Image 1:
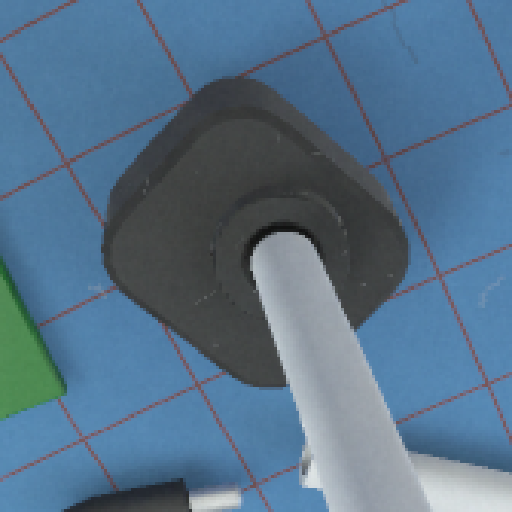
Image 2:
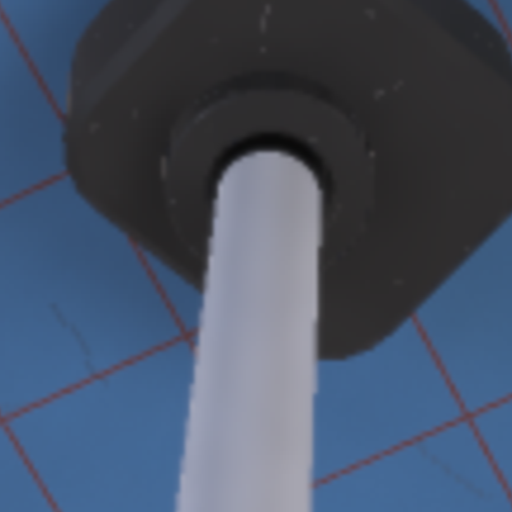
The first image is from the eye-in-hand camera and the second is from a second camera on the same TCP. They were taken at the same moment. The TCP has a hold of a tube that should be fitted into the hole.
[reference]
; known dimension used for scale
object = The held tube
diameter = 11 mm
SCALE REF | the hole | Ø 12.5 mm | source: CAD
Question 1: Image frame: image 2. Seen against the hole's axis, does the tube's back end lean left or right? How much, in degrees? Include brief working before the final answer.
Tip at [268, 199]
50 mm back along its center line: [250, 429]
If it were straight, that would be at [289, 433]
The difference has a component of 38.7 px left
At about 11.38 px/mm, that's 38.7 / 11.38 = 3.4 mm
Its back end leans asin(3.4 / 50) = 4° that way, so its tip points right
Final answer: left, 4 degrees
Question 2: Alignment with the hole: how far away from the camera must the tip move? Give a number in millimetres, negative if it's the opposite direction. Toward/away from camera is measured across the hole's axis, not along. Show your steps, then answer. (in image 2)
Image 2: tip at [268, 199], hole at [269, 188]
Image 1: tip at [284, 262], hole at [282, 260]
Let g be the gap along the axis, d the offset away from image 2's camera, and s the offset to the right in image 2
s ≈ -0.2 mm
In image 2 it looks 1.1 mm out along the axis: 0.41 g + 0.91 d = 1.1
In image 1 it looks 0.5 mm out along the axis: 0.37 g - 0.92 d - 0.12 s = 0.5
Solving: g = 2.0 mm, d = 0.3 mm
Final answer: -0.3
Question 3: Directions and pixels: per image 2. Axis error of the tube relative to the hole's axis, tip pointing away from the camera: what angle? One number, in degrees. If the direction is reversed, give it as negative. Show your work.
If it were straight, the tube would be seen about 24° from end-on
It's seen about 24° from end-on
Its back end leans 24 - 24 = 0°
Final answer: 0
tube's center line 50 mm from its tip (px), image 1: [339, 402]
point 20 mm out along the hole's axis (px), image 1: [292, 307]
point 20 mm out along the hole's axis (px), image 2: [276, 269]
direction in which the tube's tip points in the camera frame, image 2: [0.09, -0.32, 0.94]
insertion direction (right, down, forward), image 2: [0.02, -0.32, 0.95]
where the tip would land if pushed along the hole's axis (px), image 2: [268, 191]
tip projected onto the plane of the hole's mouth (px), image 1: [283, 258]
